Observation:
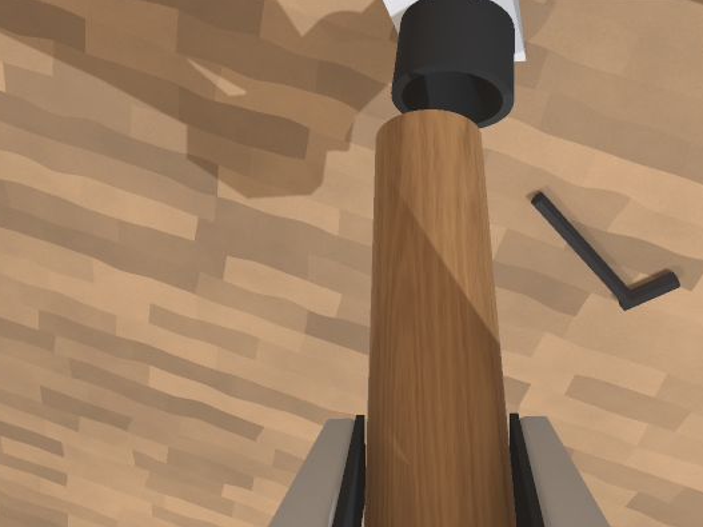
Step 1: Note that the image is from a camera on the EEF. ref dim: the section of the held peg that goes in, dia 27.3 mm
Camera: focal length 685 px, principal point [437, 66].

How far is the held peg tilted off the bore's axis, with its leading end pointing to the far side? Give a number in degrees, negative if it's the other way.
+5.3
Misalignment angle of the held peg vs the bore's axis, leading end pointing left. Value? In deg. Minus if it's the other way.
+5.9
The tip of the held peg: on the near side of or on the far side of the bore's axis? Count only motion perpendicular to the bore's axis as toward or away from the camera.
Near side
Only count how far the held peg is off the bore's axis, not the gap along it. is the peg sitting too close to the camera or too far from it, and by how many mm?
too close to the camera, 9 mm
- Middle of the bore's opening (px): [452, 100]
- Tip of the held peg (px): [428, 140]
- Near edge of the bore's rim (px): [455, 71]
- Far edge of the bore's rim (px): [449, 125]
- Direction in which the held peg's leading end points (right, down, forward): [-0.03, -0.77, 0.64]
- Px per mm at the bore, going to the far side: 1.9
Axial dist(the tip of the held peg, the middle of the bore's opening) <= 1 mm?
No
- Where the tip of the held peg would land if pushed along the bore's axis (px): [434, 80]
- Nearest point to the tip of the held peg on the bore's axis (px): [447, 159]
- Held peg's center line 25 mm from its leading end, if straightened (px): [420, 234]
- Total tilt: 7.9°
